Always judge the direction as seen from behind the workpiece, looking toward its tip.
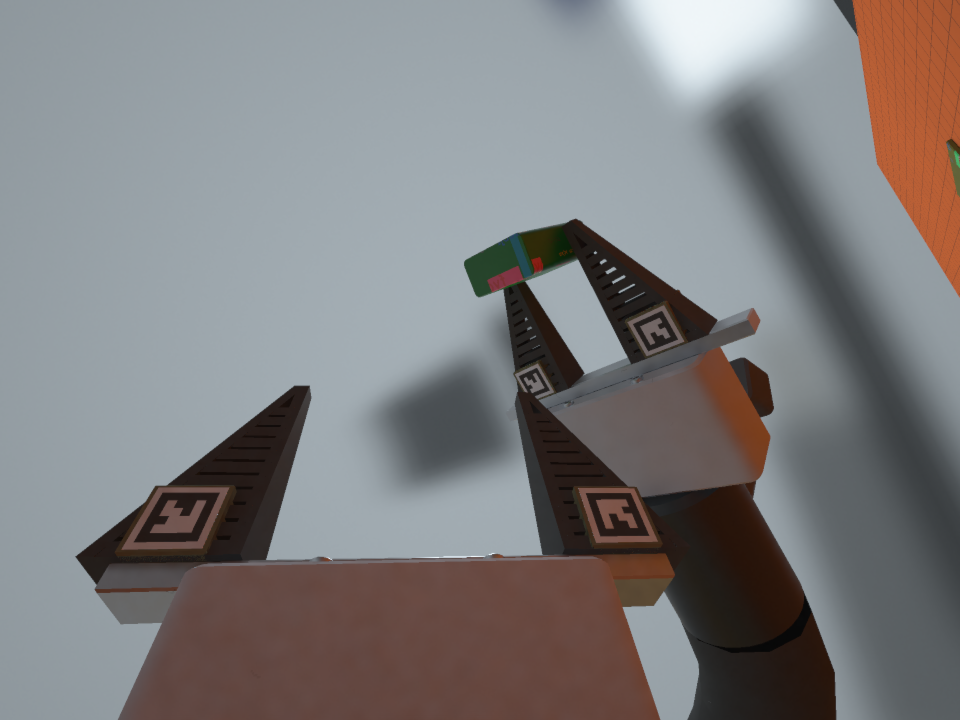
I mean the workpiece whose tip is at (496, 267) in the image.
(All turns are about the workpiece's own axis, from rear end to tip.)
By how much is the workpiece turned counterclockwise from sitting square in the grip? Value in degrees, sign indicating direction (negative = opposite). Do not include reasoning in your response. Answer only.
8.7
